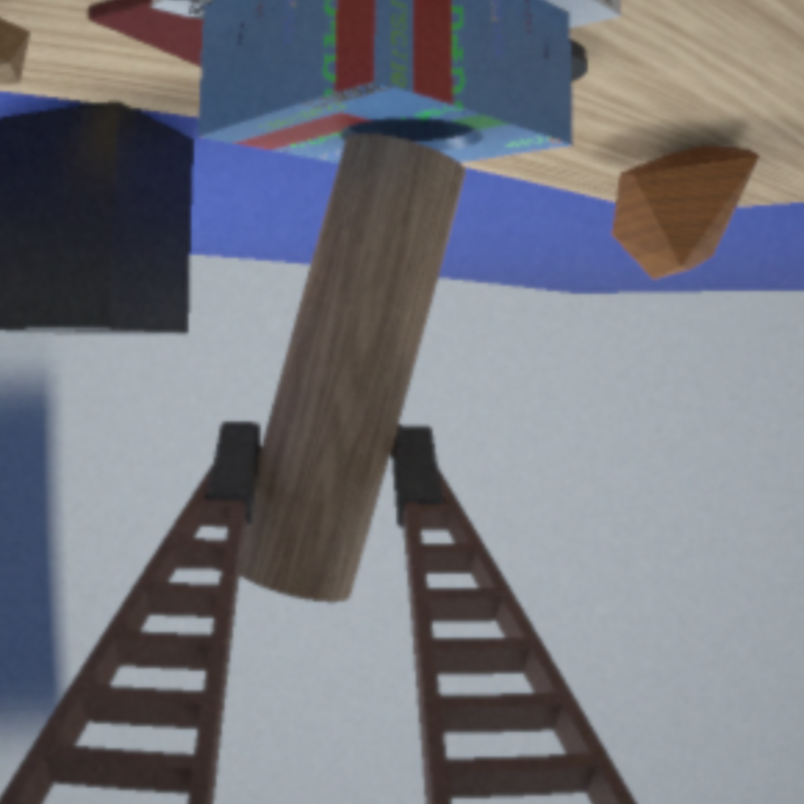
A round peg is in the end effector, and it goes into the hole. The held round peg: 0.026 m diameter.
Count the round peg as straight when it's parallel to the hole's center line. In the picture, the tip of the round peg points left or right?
right
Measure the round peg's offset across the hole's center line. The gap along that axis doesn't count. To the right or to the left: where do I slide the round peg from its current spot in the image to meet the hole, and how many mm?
To the right, 1 mm
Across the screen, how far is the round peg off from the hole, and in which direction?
1 mm to the left
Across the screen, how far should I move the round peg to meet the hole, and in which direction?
1 mm to the right
